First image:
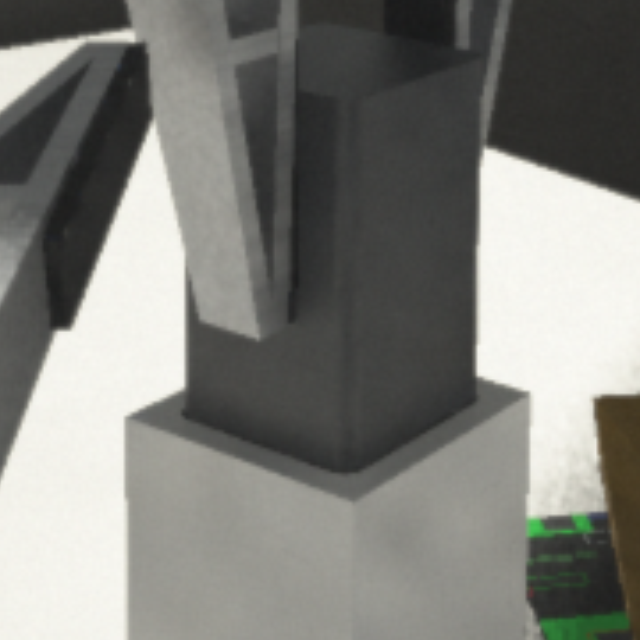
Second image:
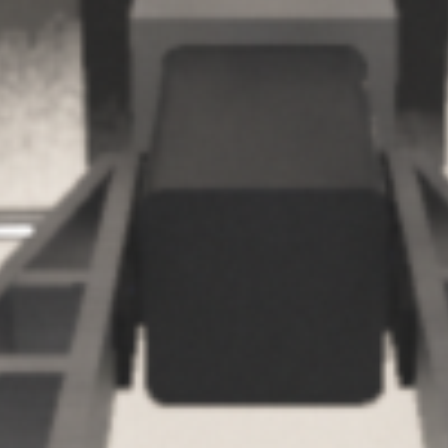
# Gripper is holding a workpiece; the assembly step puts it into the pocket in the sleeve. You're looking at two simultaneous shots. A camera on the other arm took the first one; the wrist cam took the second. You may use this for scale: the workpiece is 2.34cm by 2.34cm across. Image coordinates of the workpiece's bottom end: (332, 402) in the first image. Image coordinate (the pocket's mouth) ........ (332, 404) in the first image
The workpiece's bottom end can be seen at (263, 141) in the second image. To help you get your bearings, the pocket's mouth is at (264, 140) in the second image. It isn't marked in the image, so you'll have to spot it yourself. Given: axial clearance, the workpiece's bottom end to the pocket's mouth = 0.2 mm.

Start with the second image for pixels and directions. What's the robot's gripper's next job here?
It's lined up and straight, so slide it straight in.
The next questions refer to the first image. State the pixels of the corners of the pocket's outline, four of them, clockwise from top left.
(171, 413), (318, 341), (488, 395), (348, 479)
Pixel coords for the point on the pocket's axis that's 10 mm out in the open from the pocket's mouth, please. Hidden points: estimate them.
(333, 315)
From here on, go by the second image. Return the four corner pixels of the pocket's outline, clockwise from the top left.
(160, 45), (367, 45), (363, 231), (165, 232)
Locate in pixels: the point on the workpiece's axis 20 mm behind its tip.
(264, 216)
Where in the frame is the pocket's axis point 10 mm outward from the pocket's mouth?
(263, 176)
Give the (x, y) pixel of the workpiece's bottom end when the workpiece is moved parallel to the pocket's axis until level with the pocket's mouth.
(263, 140)
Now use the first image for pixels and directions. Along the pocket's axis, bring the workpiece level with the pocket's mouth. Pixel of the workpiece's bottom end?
(332, 404)
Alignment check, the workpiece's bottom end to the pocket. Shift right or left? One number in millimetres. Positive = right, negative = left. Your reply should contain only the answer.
0
